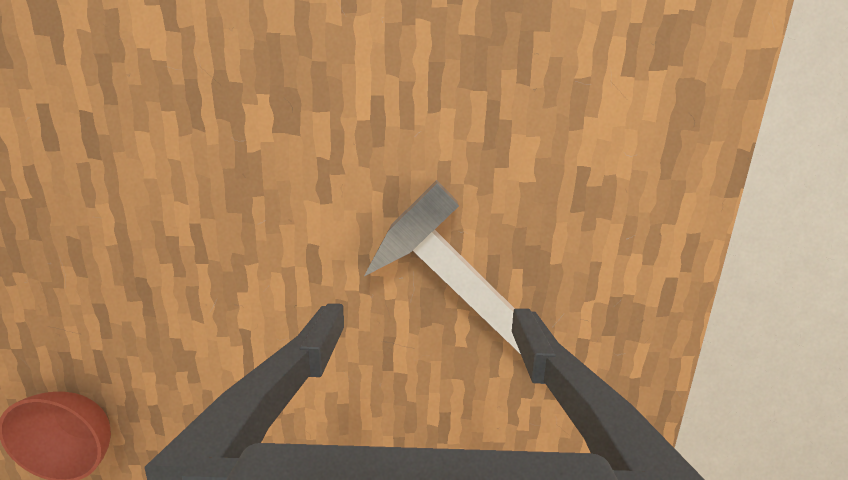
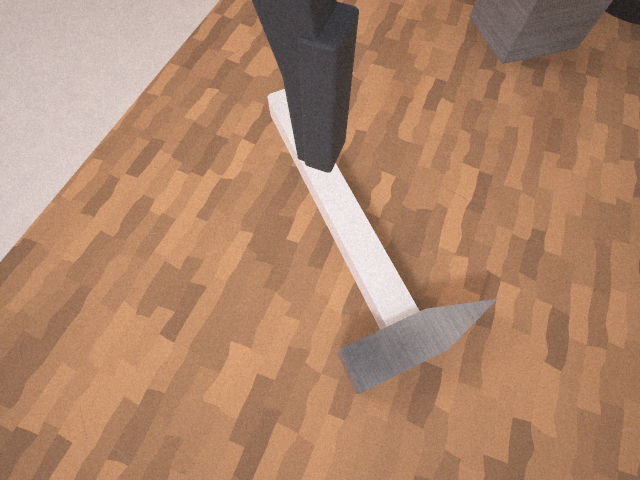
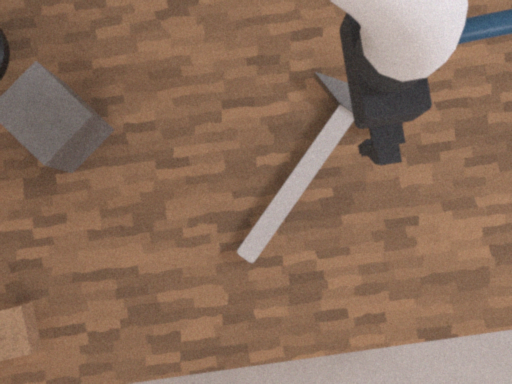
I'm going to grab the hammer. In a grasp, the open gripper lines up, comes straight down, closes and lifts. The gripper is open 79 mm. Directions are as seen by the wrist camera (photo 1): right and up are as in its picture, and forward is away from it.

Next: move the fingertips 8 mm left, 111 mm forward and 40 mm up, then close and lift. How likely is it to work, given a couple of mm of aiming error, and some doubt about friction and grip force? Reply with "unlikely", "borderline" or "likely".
likely

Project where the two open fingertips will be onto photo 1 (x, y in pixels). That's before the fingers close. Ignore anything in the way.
[364, 234] and [467, 237]

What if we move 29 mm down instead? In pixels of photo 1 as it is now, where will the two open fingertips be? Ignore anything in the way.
[344, 376] and [512, 381]

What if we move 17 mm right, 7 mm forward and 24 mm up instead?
[381, 263] and [544, 267]
